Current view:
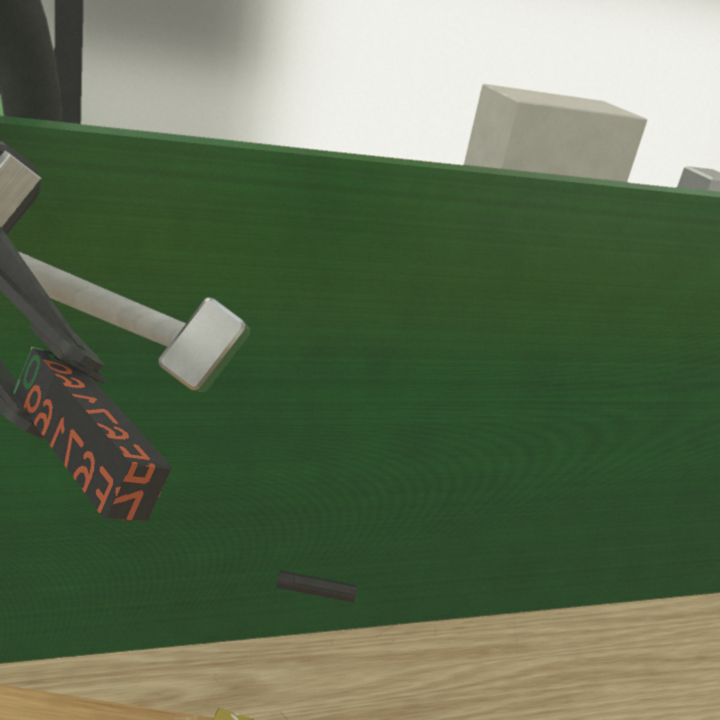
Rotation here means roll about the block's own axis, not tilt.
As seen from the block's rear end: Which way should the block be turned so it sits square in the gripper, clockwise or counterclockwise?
counterclockwise
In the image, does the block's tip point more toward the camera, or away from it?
toward
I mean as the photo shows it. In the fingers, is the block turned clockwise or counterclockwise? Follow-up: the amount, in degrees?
counterclockwise, 17.3 degrees
